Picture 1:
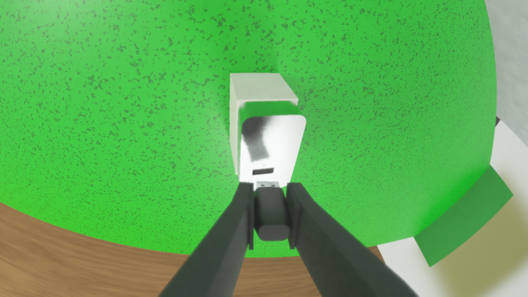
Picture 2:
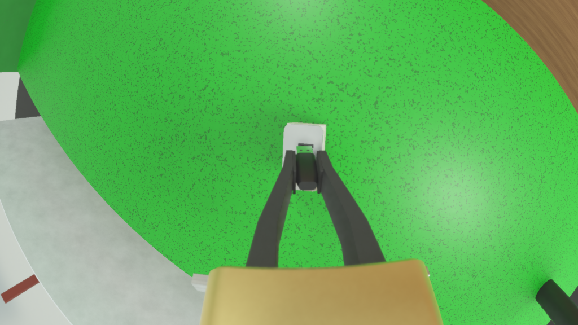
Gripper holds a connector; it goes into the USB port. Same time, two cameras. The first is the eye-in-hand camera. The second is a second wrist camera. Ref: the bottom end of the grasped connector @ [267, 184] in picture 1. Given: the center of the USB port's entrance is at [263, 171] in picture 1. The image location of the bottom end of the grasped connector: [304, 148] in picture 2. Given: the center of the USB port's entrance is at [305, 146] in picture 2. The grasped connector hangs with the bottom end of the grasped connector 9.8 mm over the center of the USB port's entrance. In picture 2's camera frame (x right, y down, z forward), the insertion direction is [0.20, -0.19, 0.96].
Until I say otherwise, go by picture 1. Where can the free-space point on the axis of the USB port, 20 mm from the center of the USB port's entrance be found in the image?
[271, 200]
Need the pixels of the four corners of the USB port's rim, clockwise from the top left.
[252, 169], [274, 167], [273, 173], [251, 175]
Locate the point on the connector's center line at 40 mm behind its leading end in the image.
[273, 230]
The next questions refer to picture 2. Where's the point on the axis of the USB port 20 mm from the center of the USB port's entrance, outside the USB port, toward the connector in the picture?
[302, 150]
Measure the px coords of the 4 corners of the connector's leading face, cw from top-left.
[296, 145], [312, 146], [311, 150], [296, 150]
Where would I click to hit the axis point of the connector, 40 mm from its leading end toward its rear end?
[307, 184]
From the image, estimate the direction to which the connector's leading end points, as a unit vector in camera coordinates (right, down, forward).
[0.00, -0.61, 0.79]
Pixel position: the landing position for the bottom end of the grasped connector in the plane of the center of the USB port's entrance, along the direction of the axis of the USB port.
[305, 146]
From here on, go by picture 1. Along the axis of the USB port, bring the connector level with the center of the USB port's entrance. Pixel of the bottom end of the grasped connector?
[263, 171]
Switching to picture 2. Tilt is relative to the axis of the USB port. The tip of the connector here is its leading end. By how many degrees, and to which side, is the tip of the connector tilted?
10° to the left
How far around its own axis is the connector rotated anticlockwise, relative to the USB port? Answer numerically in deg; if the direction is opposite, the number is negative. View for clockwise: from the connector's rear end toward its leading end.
0
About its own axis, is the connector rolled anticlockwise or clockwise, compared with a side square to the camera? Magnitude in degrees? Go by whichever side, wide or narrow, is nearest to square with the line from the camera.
Clockwise, 7 degrees
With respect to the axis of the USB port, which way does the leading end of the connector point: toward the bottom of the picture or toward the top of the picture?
Up
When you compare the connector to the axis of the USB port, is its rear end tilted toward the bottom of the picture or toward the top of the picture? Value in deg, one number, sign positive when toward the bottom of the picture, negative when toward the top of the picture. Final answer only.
+27
